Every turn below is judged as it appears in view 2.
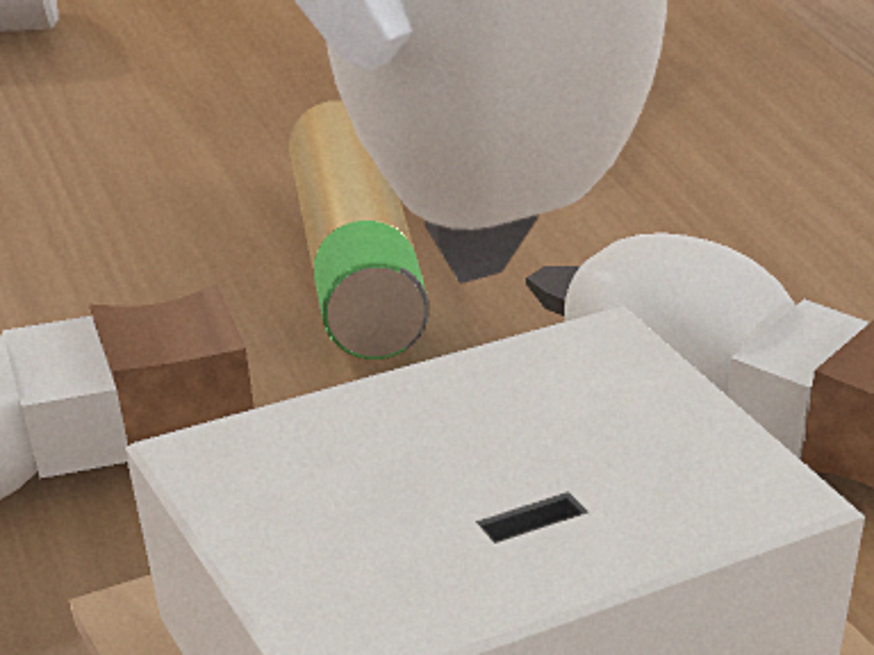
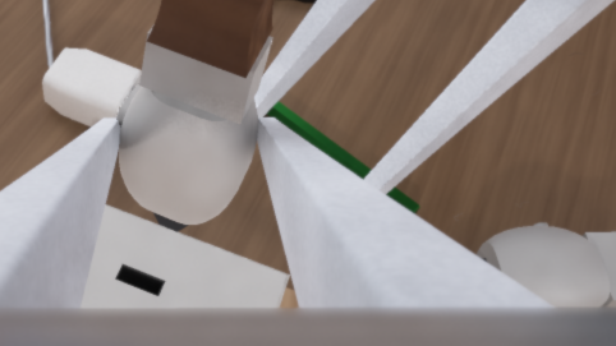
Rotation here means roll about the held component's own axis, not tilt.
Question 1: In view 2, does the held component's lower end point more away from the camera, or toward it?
Away
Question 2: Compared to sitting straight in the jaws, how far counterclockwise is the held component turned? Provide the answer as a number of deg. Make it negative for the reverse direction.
-21.7
